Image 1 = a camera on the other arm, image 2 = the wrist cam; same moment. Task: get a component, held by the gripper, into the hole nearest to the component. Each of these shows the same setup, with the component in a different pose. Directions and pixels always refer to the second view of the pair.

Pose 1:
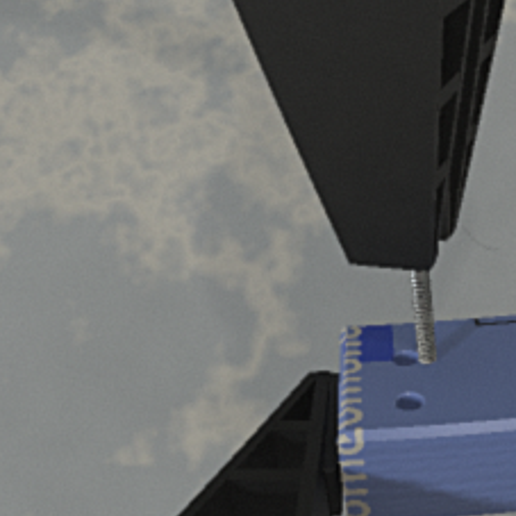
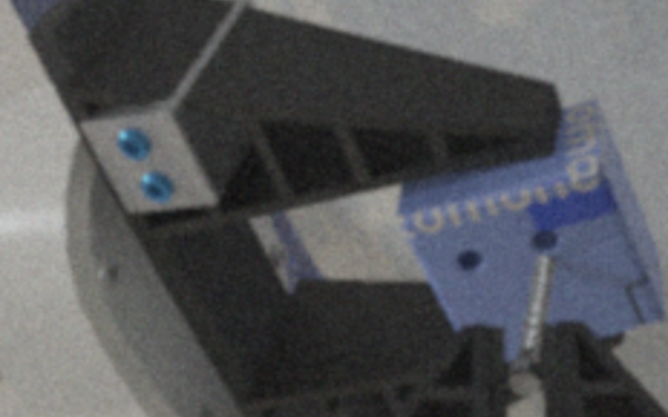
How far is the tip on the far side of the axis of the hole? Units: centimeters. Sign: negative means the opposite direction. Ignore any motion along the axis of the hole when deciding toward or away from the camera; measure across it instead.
0.36
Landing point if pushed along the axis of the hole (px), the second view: [546, 260]

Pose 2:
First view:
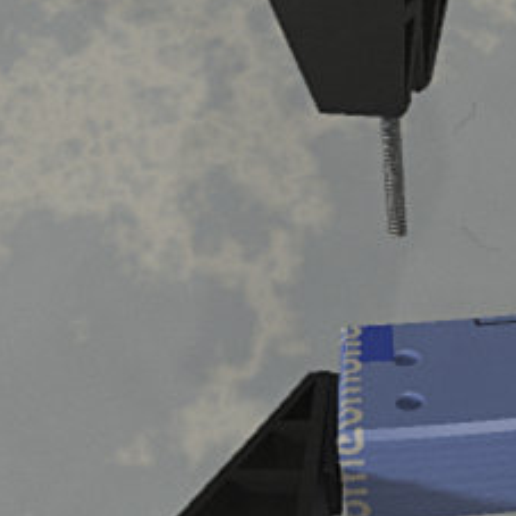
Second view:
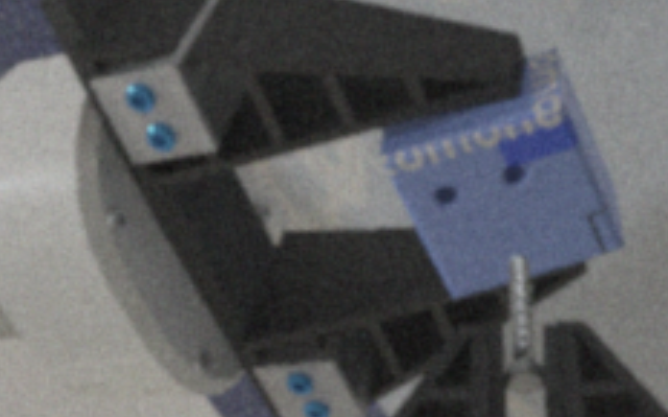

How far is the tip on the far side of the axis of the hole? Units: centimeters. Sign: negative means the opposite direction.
0.00
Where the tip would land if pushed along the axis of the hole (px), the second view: [515, 175]
